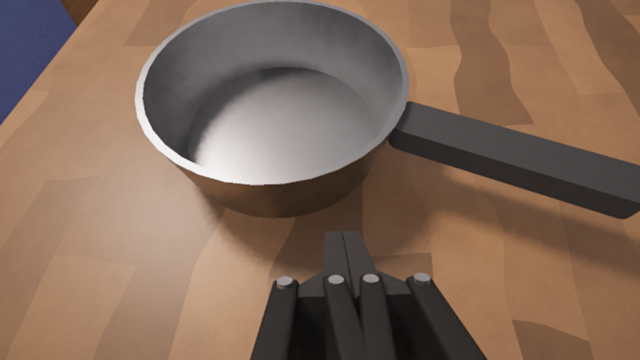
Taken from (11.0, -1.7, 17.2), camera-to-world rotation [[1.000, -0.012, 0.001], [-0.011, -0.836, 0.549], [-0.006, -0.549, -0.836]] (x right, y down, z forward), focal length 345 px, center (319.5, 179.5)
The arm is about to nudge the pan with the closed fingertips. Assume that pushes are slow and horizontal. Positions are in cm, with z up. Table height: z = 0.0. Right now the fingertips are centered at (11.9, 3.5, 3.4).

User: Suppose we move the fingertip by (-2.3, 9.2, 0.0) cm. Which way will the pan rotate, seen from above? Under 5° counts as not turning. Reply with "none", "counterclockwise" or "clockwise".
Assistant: none

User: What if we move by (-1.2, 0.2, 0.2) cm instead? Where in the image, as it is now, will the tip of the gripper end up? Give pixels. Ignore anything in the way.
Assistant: (314, 252)

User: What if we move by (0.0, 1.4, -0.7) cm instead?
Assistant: (340, 233)
